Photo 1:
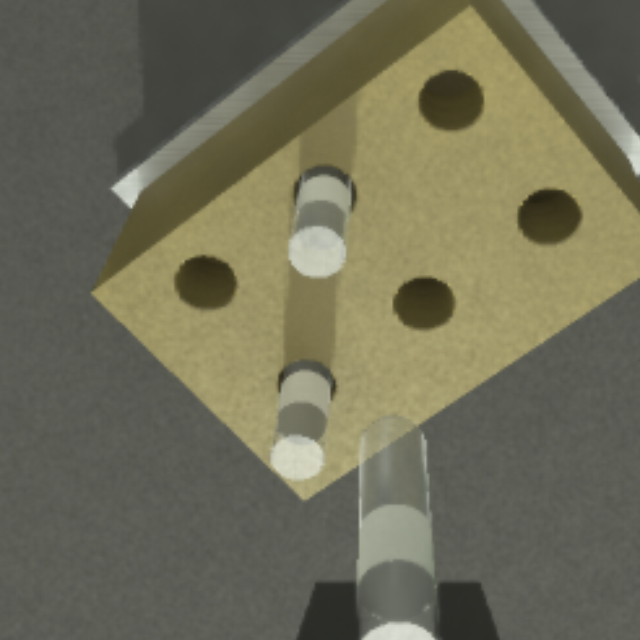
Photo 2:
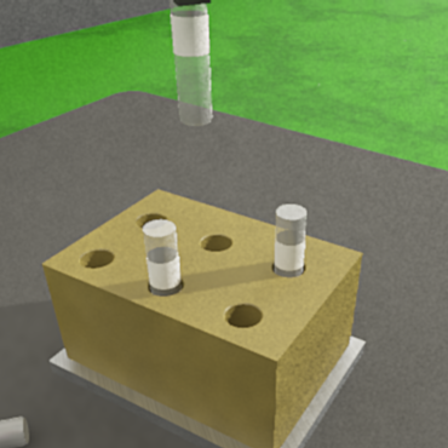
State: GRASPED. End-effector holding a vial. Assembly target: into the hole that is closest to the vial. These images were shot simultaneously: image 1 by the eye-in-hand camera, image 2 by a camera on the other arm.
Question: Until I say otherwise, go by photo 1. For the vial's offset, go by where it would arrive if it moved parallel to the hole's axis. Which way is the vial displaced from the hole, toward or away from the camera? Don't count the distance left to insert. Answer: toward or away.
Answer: toward

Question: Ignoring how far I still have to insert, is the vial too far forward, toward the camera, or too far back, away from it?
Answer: It's too far forward.

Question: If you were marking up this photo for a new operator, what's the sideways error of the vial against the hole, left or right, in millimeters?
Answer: Left, 5 mm

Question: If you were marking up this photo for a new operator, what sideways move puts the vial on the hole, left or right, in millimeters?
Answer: Right, 5 mm
